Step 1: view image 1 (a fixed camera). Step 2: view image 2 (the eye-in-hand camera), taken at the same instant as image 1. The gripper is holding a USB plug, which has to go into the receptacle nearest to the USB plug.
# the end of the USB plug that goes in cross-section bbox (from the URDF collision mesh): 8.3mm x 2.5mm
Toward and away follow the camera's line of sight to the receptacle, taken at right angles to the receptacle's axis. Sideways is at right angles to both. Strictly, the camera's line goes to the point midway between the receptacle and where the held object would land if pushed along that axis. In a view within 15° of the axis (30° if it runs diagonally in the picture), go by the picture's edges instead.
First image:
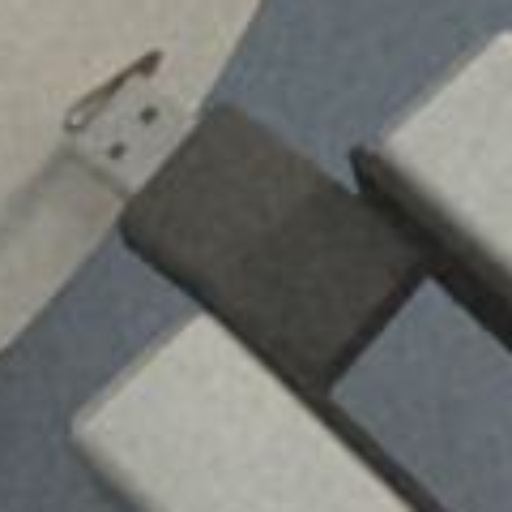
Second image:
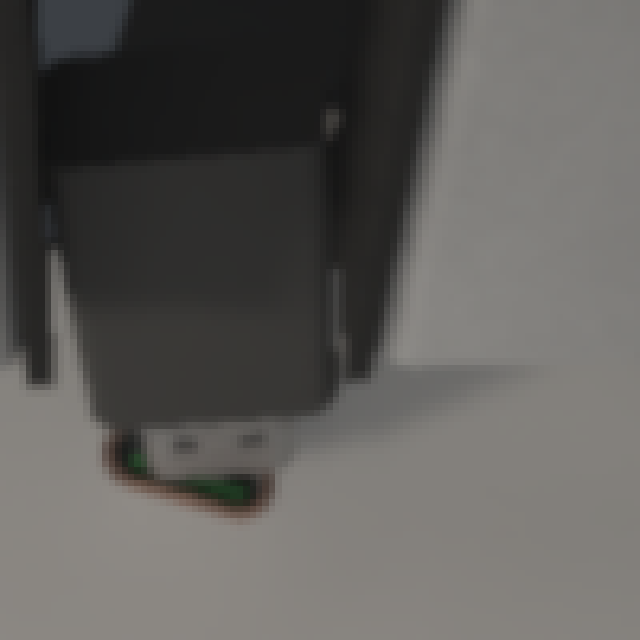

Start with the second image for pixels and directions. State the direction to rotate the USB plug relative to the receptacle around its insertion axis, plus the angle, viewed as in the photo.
clockwise, 19°
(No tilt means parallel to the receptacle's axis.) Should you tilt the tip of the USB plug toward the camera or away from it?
away
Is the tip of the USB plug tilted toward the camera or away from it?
toward
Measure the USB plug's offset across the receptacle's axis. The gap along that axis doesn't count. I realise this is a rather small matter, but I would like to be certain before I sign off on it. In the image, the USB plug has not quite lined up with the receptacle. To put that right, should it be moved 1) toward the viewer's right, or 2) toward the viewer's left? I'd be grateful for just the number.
2
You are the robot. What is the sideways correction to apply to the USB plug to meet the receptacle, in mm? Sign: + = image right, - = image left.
-1.8 mm
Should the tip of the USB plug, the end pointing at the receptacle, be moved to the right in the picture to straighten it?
No
